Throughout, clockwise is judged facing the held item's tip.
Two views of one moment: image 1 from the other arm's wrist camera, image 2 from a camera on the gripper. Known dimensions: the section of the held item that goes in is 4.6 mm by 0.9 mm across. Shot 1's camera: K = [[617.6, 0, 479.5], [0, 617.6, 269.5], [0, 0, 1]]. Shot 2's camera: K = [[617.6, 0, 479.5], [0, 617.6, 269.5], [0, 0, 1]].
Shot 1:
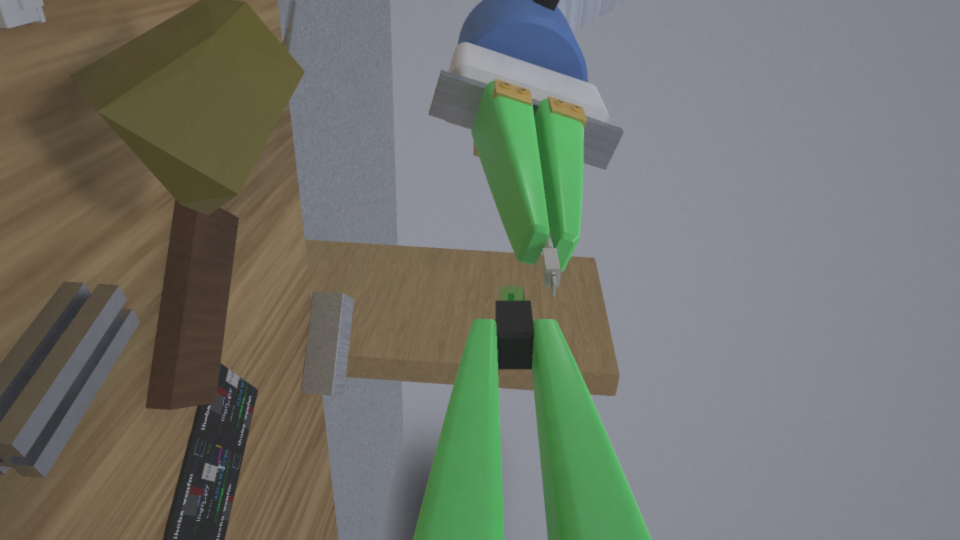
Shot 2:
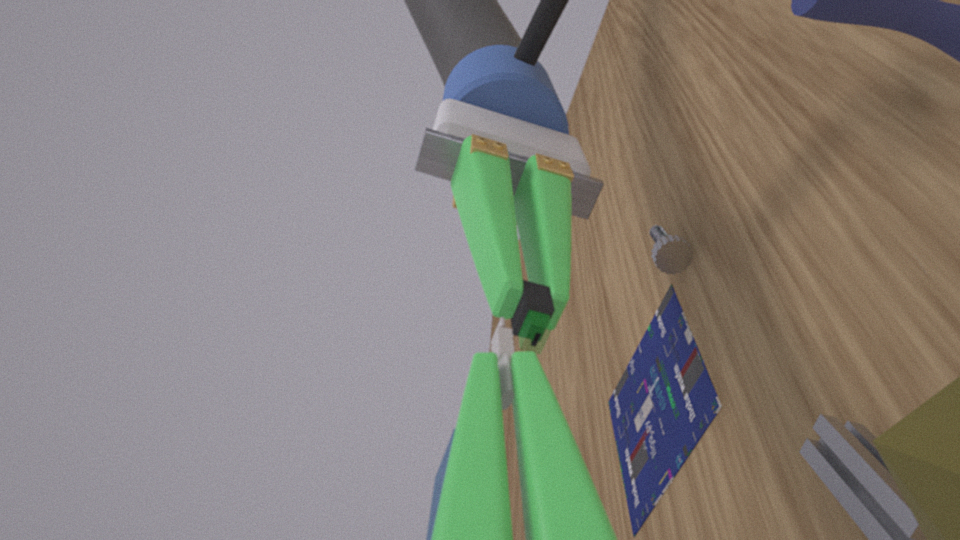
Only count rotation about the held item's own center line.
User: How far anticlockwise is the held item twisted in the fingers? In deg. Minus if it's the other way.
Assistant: 17
